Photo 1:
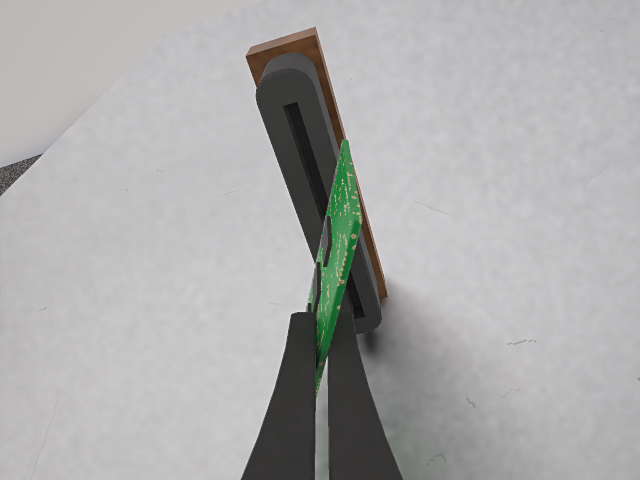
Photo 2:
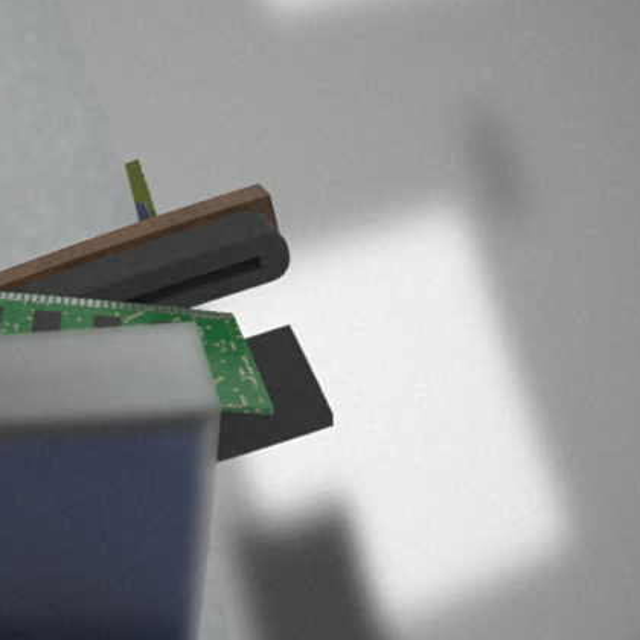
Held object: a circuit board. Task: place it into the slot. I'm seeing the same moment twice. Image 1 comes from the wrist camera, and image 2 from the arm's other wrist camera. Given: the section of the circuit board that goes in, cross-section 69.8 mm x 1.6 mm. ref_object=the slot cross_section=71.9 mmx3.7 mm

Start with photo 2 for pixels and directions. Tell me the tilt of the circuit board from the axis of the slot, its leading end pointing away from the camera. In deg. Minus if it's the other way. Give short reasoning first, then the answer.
Leading end at (101, 302)
10 mm back along its center line: (101, 322)
If it were straight, that would be at (101, 321)
The difference has a component of 0.6 px away from the camera
At about 3.66 px/mm, that's 0.6 / 3.66 = 0.2 mm
Its back end leans asin(0.2 / 10) = 1° that way, so its leading end points towards the camera
Final answer: -1
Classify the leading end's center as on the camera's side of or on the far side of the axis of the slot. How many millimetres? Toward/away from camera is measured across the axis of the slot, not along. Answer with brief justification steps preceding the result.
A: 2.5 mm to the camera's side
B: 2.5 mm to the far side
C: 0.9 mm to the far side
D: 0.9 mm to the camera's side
Photo 2: leading end at (101, 302), slot at (131, 304)
Photo 1: leading end at (320, 255), slot at (329, 225)
Let g be the gap along the axis, d the offset away from photo 2's camera, and s the offset to the right in photo 2
s ≈ -7.8 mm
In photo 2 it looks -1.1 mm out along the axis: 0.46 g + 0.89 d + 0.05 s = -1.1
In photo 1 it looks -2.9 mm across the axis (right is positive): 1.0 d + 0.05 s = -2.9
Solving: g = 3.3 mm, d = -2.5 mm
Final answer: A
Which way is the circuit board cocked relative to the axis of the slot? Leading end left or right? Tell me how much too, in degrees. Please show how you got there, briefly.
Leading end at (101, 302)
10 mm back along its center line: (101, 322)
If it were straight, that would be at (101, 321)
The difference has a component of 0.4 px right
At about 4.17 px/mm, that's 0.4 / 4.17 = 0.1 mm
Its back end leans asin(0.1 / 10) = 1° that way, so its leading end points left
Final answer: left, 1 deg
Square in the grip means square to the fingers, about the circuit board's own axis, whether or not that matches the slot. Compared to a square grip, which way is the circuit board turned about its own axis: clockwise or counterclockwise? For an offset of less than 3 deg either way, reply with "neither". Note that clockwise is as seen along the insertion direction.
clockwise
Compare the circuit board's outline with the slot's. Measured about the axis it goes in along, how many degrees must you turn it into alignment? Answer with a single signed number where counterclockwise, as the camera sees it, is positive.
+26 degrees
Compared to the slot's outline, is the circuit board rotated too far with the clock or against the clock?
with
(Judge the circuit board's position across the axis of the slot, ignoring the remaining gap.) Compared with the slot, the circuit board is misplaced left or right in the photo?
Left
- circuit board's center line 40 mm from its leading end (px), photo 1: (322, 359)
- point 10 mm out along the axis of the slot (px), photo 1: (330, 244)
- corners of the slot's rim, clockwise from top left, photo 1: (282, 105), (297, 101), (365, 317), (354, 319)
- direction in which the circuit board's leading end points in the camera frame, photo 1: [-0.02, -0.52, 0.85]
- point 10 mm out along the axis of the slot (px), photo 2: (133, 322)
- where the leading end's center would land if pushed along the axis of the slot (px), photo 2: (101, 296)
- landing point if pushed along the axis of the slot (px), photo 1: (320, 248)
